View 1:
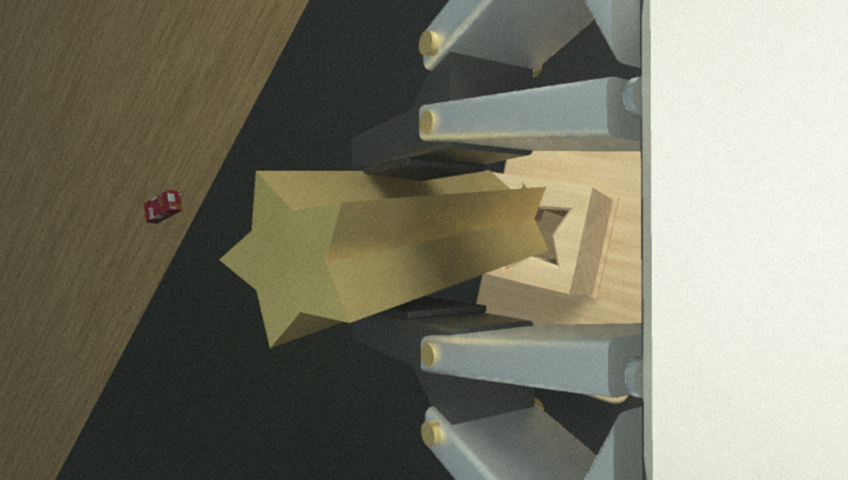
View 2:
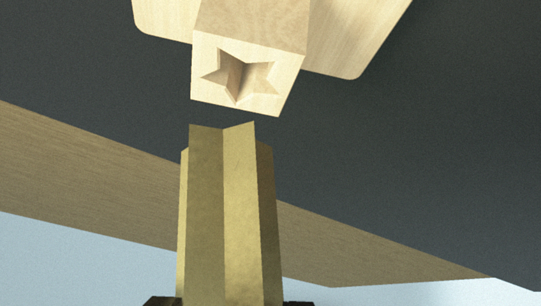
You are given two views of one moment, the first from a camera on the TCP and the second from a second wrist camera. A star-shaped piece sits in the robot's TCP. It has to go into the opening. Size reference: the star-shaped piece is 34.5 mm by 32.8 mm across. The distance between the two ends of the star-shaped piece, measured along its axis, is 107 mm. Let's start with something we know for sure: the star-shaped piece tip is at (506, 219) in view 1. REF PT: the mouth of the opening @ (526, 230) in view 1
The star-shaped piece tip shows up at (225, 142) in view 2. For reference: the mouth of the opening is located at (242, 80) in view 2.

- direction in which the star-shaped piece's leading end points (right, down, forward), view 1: [0.51, -0.10, 0.85]
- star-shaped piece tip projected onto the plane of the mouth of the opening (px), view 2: (238, 73)
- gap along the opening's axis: 32.5 mm
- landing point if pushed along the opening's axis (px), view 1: (536, 227)
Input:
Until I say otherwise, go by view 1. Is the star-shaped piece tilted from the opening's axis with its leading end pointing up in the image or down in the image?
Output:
up
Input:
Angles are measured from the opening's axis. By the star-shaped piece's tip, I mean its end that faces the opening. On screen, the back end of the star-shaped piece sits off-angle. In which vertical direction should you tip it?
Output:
Up
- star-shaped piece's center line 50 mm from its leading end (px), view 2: (227, 286)
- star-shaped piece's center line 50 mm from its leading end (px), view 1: (435, 232)
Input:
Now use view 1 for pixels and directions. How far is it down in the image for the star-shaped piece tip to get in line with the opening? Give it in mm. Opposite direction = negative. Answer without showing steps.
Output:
2.3
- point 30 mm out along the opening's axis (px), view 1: (497, 224)
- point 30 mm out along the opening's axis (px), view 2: (231, 142)
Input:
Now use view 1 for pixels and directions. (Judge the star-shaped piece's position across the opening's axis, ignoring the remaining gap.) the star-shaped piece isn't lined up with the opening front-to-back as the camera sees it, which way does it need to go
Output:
back, away from the camera
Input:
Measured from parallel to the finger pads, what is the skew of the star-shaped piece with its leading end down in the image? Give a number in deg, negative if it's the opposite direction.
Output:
-6
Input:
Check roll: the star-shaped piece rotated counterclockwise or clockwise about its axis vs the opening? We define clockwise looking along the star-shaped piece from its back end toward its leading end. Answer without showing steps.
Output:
counterclockwise
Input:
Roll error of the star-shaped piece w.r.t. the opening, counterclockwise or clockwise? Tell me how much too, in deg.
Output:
counterclockwise, 11°
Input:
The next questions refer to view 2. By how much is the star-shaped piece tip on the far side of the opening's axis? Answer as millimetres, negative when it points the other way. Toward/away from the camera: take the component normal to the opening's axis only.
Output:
-4.1
